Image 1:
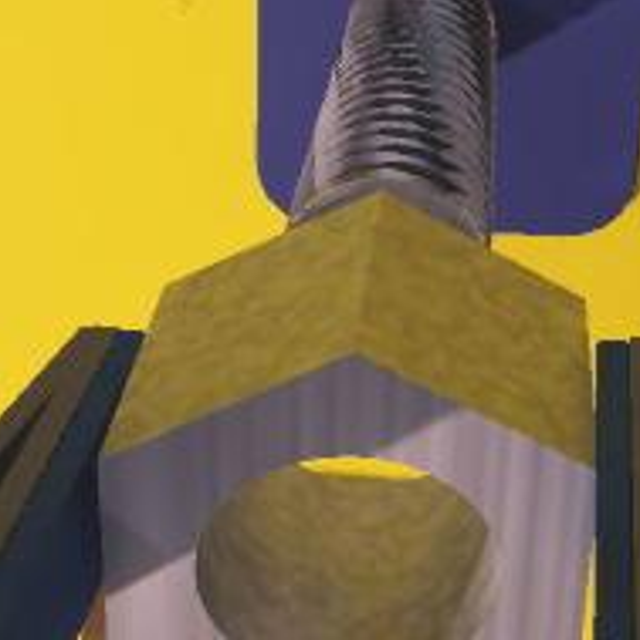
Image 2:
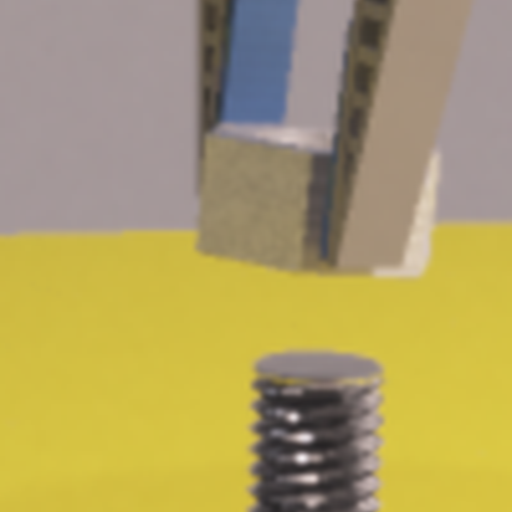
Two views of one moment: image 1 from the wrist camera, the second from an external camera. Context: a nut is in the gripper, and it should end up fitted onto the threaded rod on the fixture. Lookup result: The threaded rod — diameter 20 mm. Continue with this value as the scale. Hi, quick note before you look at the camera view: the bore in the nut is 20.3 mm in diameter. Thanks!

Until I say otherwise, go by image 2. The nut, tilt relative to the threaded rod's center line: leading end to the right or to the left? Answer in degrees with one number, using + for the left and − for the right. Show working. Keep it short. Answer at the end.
Leading end at (313, 257)
10 mm back along its center line: (320, 189)
If it were straight, that would be at (316, 189)
The difference has a component of 4.5 px to the right
At about 6.95 px/mm, that's 4.5 / 6.95 = 0.6 mm
Its tail end leans asin(0.6 / 10) = 3° that way, so its leading end points to the left
Answer: +3

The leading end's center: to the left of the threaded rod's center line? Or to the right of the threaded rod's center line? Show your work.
Leading end at (313, 257), threaded rod at (318, 363)
Gap along the axis ≈ 15.6 mm
Pushed straight on, it lands at (310, 363)
Its miss has a component of 7.9 px to the left
Scale that way ≈ 6.87 px/mm
Offset = 7.9 / 6.87 = 1.1 mm
Answer: Left

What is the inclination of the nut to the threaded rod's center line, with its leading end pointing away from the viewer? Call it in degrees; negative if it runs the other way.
-2
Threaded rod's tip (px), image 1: (383, 276)
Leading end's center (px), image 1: (374, 385)
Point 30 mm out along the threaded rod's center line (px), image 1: (341, 539)
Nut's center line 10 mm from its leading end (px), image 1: (360, 488)
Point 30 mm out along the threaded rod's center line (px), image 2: (325, 159)
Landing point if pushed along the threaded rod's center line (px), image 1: (391, 267)
